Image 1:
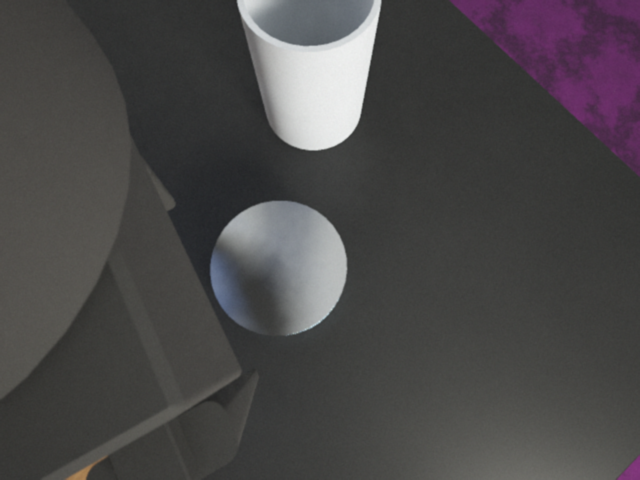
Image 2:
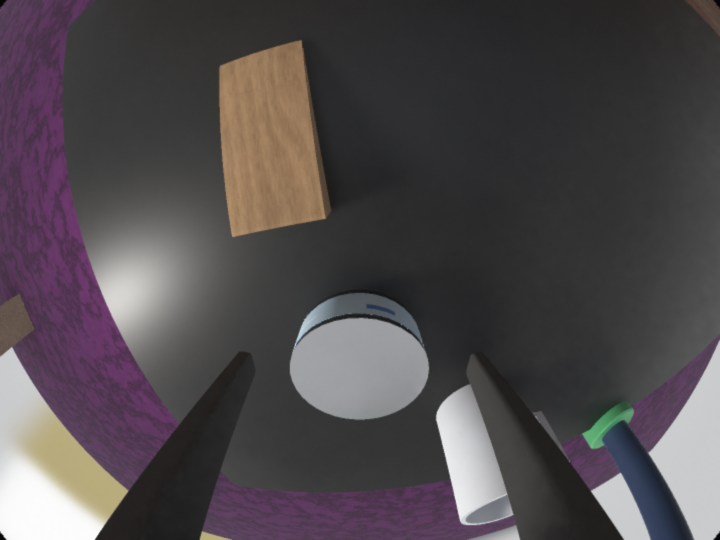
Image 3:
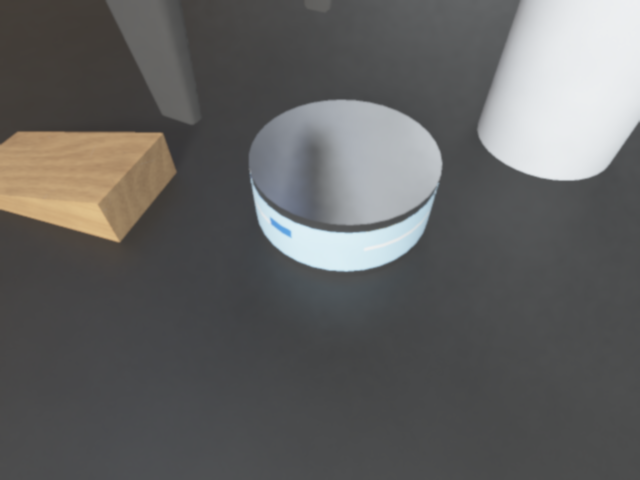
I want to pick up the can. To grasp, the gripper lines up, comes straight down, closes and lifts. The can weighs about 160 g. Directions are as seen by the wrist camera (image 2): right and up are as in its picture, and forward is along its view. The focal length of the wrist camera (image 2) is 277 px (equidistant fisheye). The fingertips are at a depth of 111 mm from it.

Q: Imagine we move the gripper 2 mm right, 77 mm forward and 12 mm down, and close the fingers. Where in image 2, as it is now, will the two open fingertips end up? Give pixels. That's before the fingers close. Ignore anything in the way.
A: (296, 344) and (430, 344)

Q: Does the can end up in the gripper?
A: Yes.
